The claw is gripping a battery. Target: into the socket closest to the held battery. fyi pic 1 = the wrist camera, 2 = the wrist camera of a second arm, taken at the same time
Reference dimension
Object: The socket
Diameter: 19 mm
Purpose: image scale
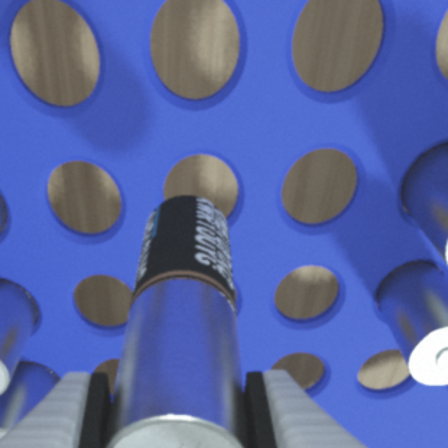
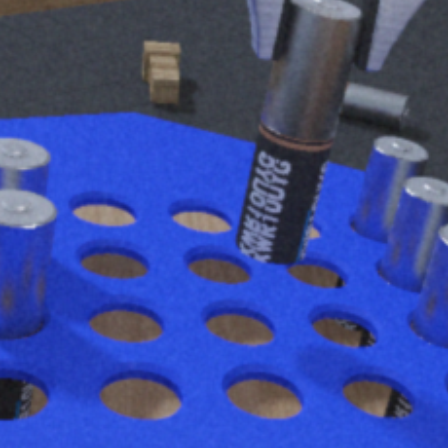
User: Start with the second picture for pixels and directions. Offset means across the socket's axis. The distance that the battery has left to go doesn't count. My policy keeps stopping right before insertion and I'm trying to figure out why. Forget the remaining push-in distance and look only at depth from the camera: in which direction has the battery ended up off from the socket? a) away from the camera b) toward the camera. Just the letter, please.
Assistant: a

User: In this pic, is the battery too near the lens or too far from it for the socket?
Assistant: Too far

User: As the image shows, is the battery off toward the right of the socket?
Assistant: Yes
